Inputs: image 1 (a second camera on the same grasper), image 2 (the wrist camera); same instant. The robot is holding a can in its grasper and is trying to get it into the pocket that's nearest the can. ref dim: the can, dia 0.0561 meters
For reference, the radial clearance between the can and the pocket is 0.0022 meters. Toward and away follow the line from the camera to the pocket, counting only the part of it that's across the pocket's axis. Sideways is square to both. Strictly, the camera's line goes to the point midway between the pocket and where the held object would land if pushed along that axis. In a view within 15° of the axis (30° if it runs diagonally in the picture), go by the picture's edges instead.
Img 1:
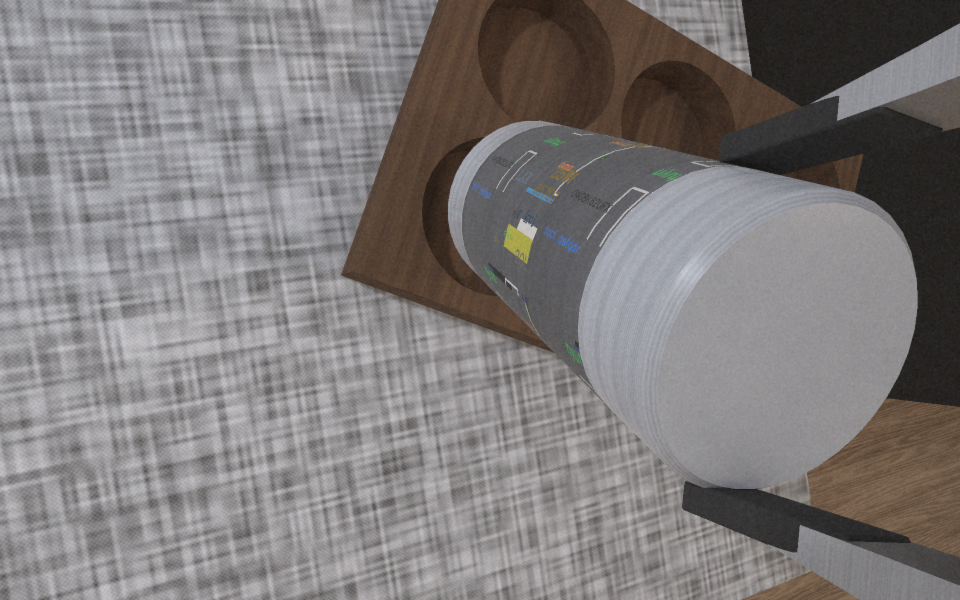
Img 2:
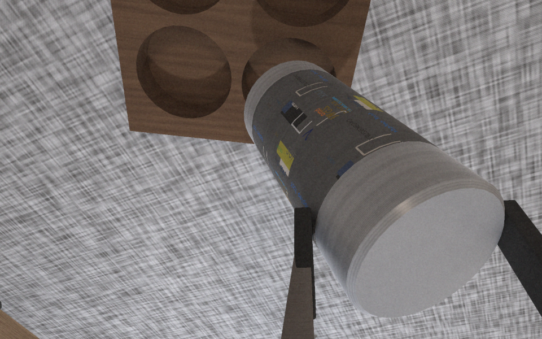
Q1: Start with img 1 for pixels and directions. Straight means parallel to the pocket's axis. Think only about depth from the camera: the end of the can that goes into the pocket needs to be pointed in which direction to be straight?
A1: Toward the camera

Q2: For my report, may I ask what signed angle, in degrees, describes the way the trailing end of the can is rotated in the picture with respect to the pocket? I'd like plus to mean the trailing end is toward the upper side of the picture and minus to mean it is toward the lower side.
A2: -19°

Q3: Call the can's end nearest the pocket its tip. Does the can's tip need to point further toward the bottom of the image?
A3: Yes

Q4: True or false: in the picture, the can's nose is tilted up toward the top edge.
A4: True

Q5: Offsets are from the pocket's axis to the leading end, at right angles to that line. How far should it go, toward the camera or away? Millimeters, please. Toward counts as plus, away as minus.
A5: -2.2 mm

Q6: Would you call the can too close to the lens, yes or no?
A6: Yes

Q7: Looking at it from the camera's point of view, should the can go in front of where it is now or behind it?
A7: behind
